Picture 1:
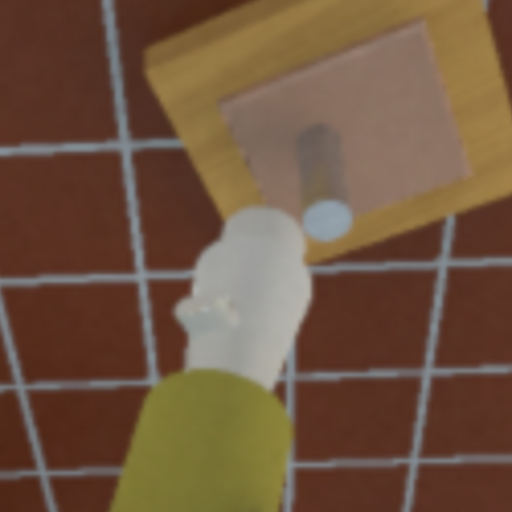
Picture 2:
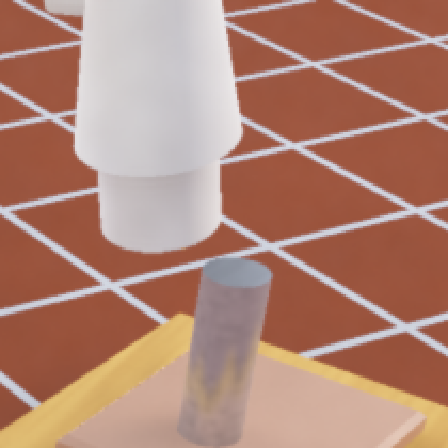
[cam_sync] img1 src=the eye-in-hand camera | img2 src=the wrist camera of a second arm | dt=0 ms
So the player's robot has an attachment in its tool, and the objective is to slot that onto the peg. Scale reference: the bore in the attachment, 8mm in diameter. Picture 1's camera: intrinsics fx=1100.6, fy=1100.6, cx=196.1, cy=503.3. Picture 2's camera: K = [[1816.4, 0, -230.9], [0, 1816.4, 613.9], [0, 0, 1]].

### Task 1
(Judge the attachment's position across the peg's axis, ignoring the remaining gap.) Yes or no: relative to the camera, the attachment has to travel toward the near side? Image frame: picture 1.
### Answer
No

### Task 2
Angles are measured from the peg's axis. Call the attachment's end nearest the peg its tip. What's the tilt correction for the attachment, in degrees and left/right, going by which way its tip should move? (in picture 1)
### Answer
11° left

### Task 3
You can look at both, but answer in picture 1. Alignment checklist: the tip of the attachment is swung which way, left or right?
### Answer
right

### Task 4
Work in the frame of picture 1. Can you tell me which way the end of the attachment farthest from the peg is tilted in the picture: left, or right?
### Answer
Left

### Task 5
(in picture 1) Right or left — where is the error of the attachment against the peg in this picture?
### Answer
Left

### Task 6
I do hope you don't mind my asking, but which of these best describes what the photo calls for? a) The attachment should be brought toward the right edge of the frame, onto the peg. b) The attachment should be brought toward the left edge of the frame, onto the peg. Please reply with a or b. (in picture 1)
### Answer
a

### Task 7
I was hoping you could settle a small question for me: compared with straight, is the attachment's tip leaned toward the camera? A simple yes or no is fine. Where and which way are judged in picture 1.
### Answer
No
